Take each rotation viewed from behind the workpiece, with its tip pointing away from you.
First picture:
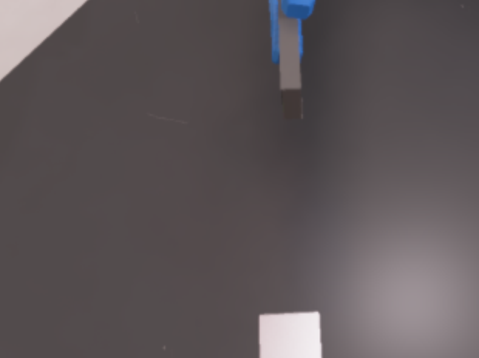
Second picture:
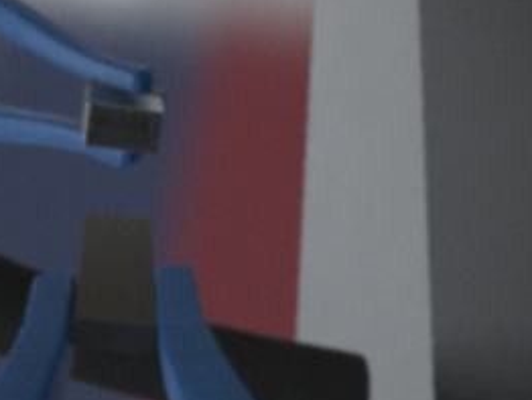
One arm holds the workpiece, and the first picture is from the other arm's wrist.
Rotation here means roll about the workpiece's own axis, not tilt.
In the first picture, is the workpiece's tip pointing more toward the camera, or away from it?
toward

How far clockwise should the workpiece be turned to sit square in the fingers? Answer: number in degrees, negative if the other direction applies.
-12
